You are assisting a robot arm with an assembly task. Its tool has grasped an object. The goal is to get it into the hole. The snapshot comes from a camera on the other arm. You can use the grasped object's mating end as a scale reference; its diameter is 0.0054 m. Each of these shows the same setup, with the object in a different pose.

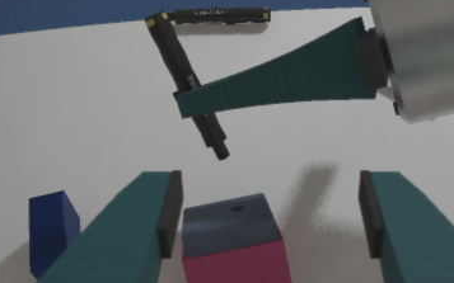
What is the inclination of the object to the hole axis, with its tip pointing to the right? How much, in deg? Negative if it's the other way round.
15

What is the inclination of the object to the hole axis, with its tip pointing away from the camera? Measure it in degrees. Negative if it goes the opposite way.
5

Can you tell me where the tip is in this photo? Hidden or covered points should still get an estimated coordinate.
[224, 157]

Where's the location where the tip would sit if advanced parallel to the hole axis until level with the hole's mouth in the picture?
[235, 209]

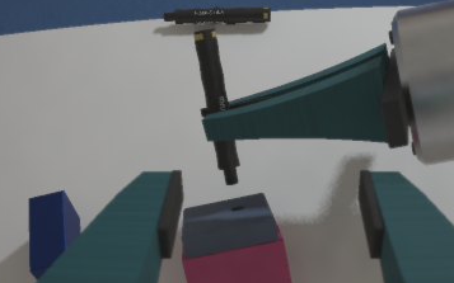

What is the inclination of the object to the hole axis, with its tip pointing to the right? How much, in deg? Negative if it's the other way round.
-1

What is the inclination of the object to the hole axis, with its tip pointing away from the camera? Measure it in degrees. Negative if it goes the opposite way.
-1

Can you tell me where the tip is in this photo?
[232, 183]

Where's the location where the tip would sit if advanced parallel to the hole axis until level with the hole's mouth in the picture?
[237, 206]

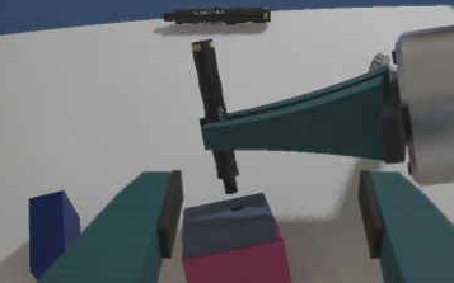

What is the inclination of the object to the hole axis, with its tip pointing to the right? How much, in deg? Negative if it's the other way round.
0

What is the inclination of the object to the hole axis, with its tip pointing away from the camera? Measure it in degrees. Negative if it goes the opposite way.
0

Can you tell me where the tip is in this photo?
[231, 192]

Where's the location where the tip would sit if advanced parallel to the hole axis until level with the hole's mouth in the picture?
[234, 206]

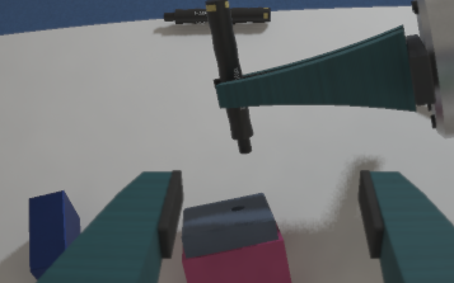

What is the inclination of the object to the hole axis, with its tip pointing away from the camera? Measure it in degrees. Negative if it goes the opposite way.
12

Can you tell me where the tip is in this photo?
[245, 151]

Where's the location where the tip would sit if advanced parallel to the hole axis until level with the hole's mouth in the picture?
[255, 202]

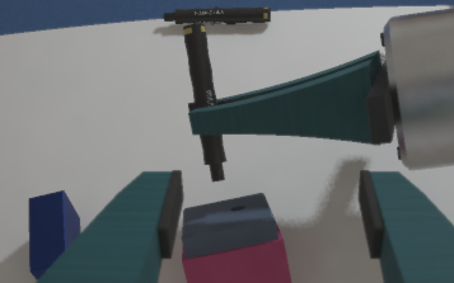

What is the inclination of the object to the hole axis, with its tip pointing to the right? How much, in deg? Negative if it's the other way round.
-2

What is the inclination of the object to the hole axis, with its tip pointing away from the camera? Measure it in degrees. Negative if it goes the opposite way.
-8

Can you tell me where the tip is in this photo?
[218, 180]

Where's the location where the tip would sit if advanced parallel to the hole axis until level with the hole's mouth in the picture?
[225, 212]

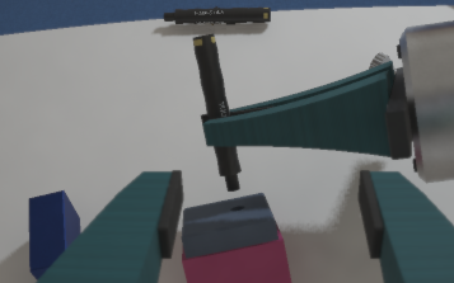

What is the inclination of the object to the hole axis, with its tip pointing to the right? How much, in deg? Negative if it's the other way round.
0

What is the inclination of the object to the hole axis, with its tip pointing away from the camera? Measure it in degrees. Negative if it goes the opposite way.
0

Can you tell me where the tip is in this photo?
[233, 189]

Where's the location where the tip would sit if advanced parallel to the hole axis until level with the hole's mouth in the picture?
[237, 208]

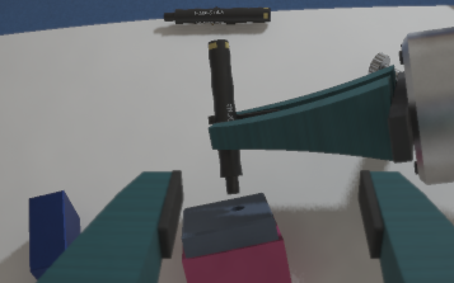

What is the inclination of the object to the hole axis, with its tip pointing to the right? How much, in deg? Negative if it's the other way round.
-6

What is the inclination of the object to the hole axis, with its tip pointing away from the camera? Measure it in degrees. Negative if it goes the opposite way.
-15

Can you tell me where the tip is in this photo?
[233, 194]

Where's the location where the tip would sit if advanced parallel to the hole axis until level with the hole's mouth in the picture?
[236, 209]

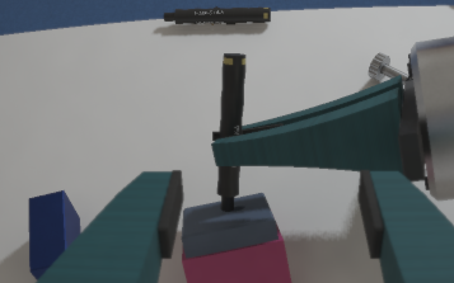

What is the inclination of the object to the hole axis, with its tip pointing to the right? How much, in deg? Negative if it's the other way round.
-13

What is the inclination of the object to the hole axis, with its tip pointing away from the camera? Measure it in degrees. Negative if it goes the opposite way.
6

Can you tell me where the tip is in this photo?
[227, 209]

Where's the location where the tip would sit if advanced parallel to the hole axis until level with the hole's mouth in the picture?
[227, 211]
